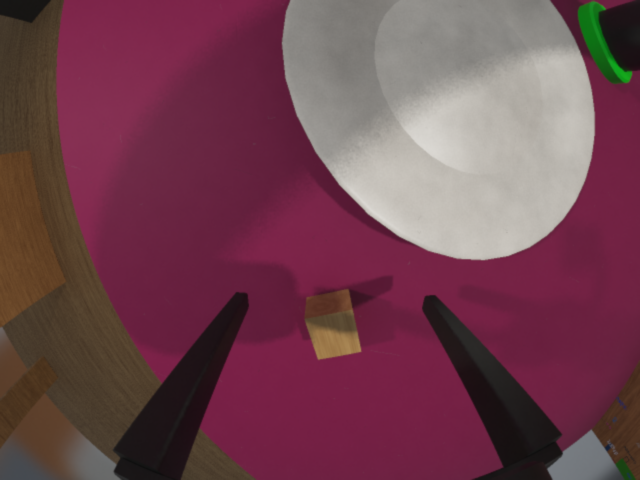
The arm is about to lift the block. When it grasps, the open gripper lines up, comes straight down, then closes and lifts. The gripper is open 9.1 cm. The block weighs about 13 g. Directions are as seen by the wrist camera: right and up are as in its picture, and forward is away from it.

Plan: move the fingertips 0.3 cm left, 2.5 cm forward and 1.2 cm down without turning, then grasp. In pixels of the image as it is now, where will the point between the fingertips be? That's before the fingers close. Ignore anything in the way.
[329, 313]

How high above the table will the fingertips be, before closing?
1.4 cm

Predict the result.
It's held firmly, and lifts cleanly.
